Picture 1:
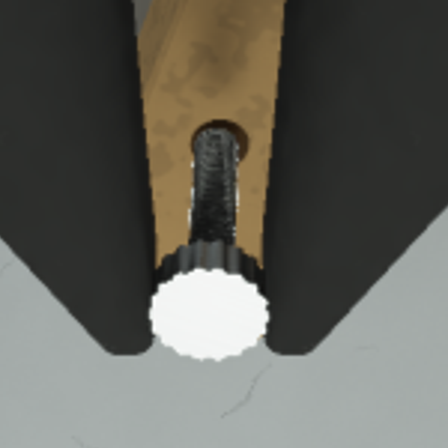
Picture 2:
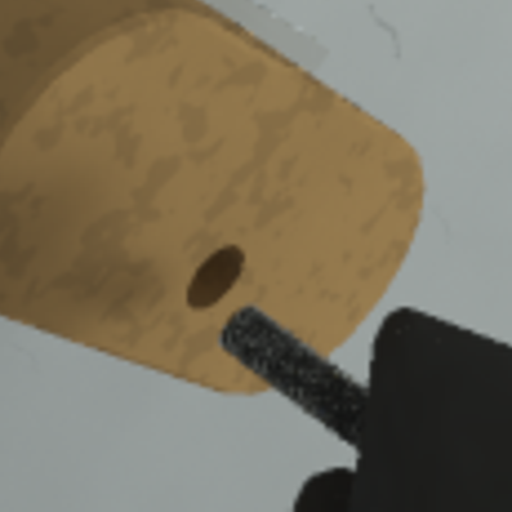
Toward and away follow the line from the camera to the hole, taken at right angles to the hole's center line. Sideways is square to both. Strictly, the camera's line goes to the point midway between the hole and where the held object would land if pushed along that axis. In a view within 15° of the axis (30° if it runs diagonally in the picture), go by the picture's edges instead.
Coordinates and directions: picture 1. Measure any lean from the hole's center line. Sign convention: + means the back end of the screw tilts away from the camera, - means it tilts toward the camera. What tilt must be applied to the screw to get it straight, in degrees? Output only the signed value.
-3
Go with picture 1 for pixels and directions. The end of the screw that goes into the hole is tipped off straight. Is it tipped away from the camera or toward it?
toward
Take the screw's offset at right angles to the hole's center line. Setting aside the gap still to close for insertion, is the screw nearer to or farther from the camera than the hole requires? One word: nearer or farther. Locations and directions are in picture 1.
nearer
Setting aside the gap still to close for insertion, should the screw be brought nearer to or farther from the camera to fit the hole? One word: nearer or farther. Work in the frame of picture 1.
farther
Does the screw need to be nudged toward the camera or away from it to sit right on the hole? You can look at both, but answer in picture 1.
Away from it
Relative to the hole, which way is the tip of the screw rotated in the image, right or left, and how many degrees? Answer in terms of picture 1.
Right, 2 degrees
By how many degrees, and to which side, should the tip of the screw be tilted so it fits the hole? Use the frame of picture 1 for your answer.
2° to the left
